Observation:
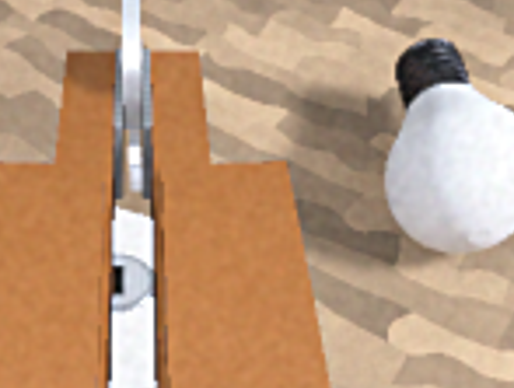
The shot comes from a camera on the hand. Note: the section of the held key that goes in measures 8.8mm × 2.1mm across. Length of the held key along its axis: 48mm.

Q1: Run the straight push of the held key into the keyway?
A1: No. Move the held key 0.50 cm to the left and 0.30 cm away from the viewer. Then slide it straight in.
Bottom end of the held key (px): [136, 186]
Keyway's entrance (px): [118, 280]
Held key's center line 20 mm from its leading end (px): [134, 120]
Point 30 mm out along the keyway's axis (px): [114, 208]
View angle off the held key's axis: 41 degrees
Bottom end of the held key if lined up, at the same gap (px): [112, 176]
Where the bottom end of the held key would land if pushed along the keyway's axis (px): [139, 289]
